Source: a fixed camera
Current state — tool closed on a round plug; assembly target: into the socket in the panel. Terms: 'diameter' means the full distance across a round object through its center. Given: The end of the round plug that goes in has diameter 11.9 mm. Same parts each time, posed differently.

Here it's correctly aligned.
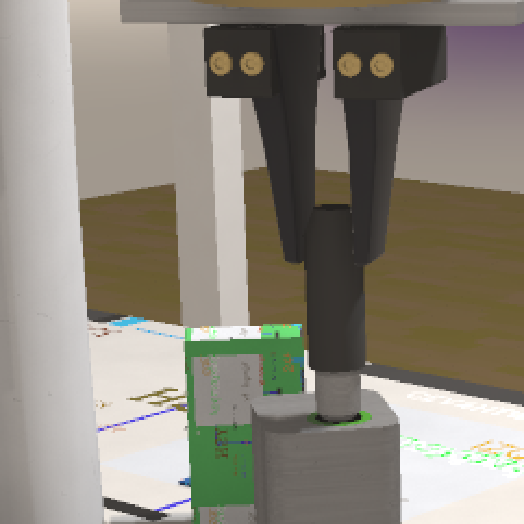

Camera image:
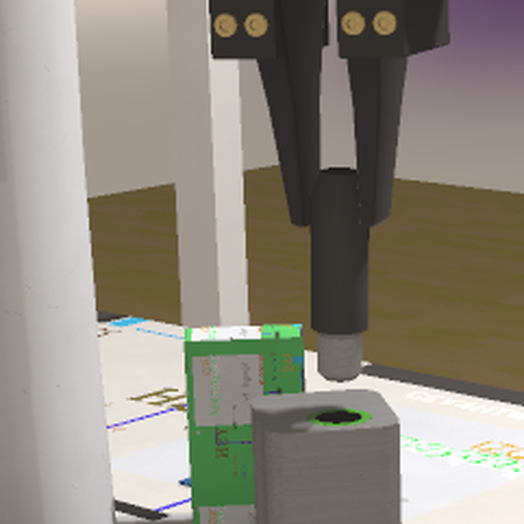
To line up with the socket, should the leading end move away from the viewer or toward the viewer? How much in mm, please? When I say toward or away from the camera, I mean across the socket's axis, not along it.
toward, 8.8 mm
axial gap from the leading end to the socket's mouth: 8.6 mm

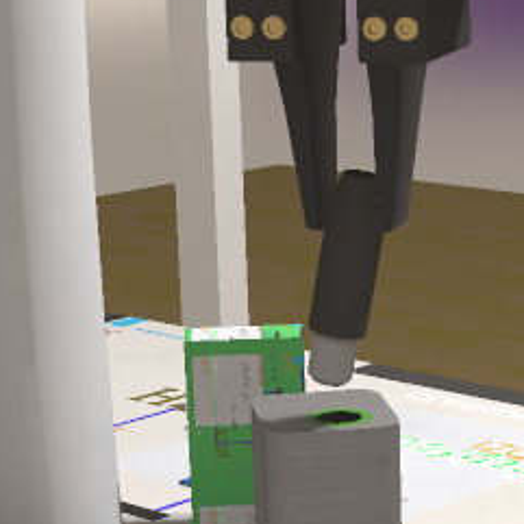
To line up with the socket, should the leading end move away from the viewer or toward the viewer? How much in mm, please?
away, 0.2 mm
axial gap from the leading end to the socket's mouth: 9.9 mm

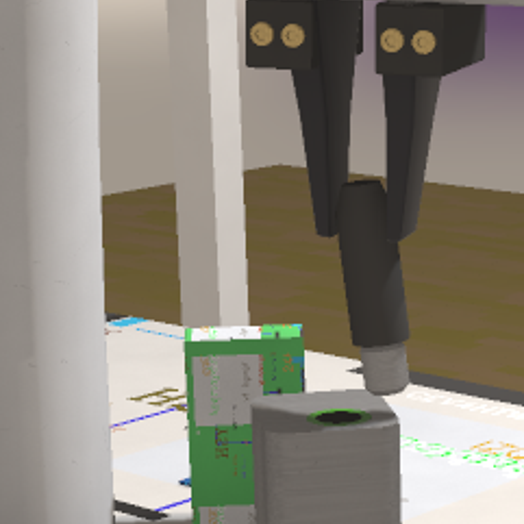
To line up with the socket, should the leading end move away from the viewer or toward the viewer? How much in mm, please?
toward, 1.6 mm
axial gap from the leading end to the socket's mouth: 6.2 mm

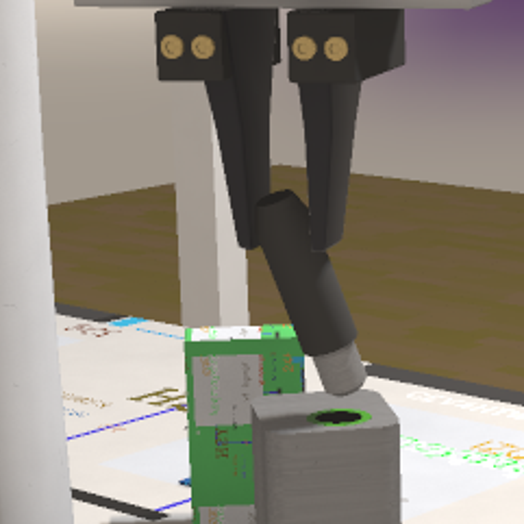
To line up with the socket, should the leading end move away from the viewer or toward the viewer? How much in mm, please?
toward, 3.0 mm
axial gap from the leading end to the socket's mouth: 6.9 mm

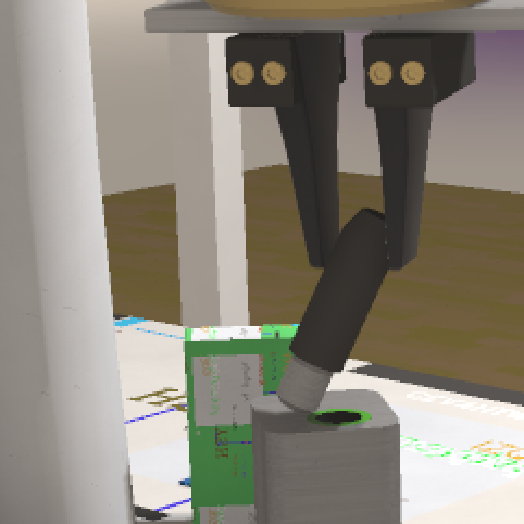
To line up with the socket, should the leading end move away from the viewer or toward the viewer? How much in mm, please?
toward, 2.6 mm
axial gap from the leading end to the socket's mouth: 2.8 mm

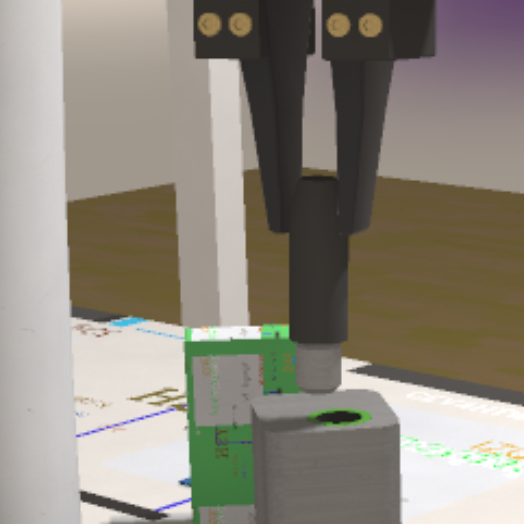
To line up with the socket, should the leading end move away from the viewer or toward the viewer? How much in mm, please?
away, 2.2 mm
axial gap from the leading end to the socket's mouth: 8.0 mm

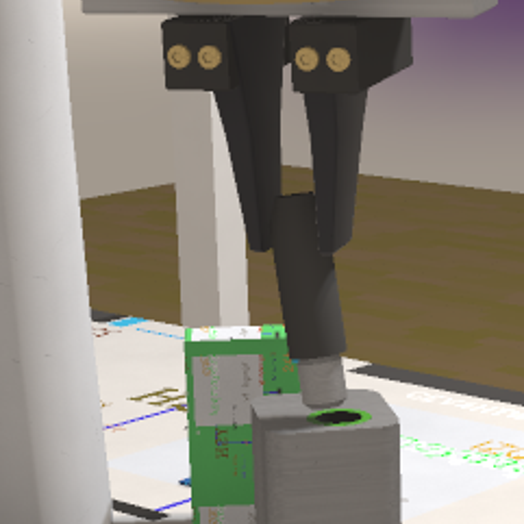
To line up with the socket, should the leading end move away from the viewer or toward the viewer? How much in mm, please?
away, 2.5 mm
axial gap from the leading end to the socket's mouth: 3.8 mm
